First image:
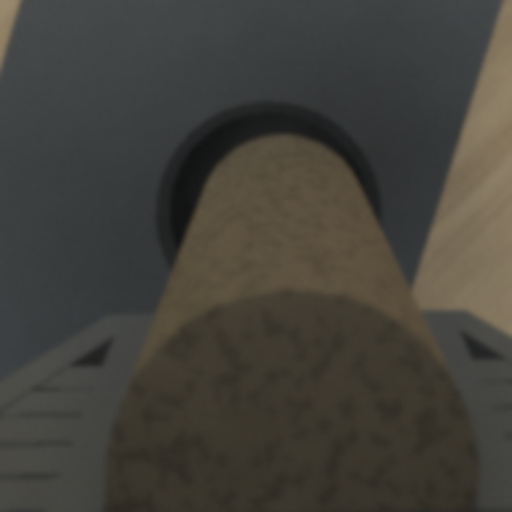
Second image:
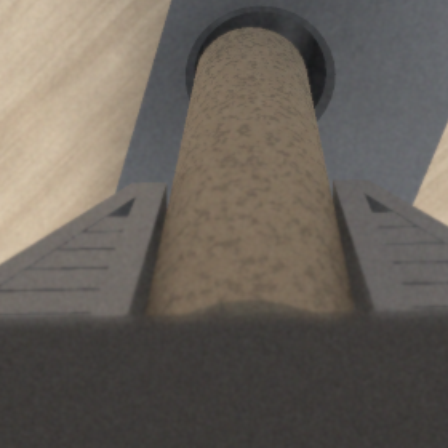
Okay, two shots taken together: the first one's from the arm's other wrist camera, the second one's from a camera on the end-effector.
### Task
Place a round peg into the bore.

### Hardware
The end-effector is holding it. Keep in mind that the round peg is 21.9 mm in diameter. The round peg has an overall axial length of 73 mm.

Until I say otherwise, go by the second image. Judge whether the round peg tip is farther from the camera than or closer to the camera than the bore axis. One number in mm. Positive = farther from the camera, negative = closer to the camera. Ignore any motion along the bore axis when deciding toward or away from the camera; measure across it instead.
-0.3

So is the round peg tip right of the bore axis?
No

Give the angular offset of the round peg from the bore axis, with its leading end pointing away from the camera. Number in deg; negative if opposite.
-1
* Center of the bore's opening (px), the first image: (268, 214)
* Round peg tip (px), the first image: (282, 218)
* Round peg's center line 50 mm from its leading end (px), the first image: (287, 346)
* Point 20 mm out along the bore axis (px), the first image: (266, 252)
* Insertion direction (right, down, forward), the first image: [-0.01, -0.03, 1.00]
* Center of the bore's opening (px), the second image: (260, 78)
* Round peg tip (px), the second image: (251, 80)
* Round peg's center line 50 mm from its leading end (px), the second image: (250, 241)
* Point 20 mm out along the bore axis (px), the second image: (263, 123)
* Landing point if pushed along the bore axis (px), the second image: (251, 77)
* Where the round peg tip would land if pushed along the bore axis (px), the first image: (282, 215)

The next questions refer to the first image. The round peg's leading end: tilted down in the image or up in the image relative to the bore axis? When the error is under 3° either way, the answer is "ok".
ok

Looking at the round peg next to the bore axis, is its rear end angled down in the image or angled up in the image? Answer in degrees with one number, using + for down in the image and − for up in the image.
-1
